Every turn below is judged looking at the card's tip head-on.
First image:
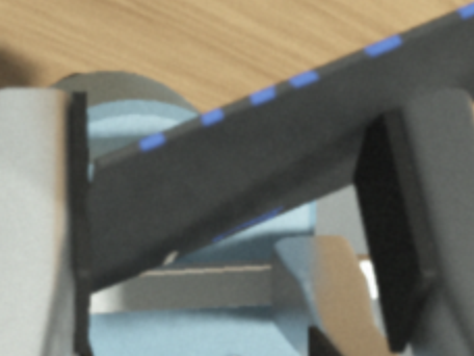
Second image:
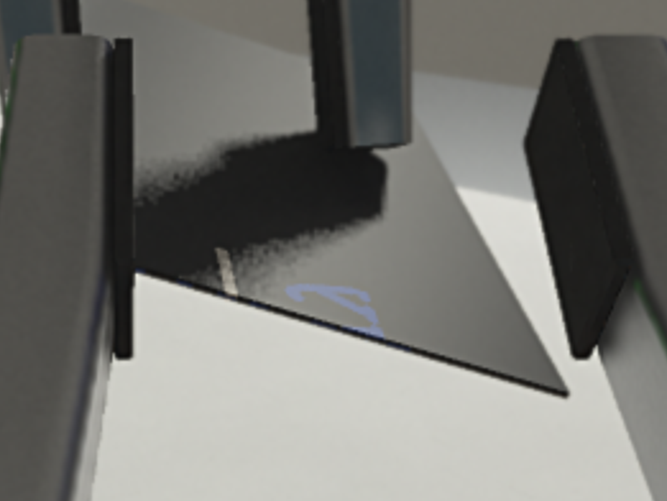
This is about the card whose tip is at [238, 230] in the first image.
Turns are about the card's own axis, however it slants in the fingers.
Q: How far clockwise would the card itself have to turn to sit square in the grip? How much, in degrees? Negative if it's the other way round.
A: -23
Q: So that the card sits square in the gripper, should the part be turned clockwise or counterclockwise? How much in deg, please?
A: 23 degrees counterclockwise
